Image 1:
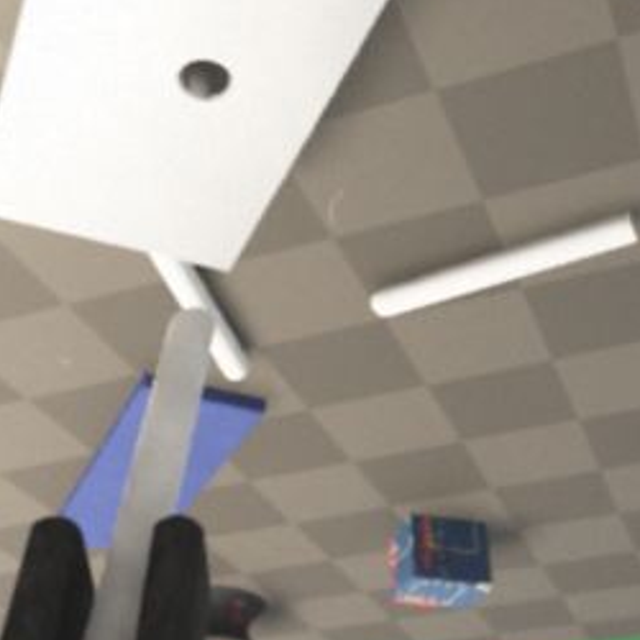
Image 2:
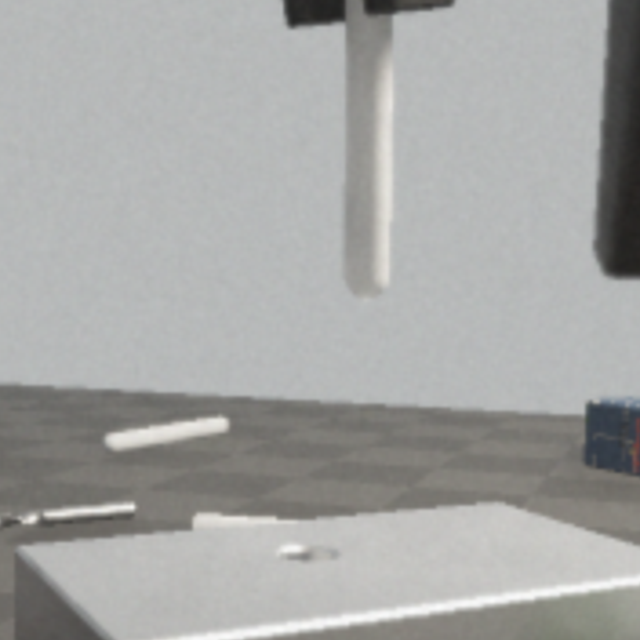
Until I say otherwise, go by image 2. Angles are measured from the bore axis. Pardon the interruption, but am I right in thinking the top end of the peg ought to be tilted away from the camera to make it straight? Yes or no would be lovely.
Yes
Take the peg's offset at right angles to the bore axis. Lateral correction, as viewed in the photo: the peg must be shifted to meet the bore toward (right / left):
Left
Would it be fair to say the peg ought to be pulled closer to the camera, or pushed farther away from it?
pulled
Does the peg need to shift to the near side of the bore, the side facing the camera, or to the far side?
near
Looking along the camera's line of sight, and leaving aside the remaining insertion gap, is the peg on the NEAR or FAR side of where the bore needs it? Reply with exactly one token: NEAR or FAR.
FAR
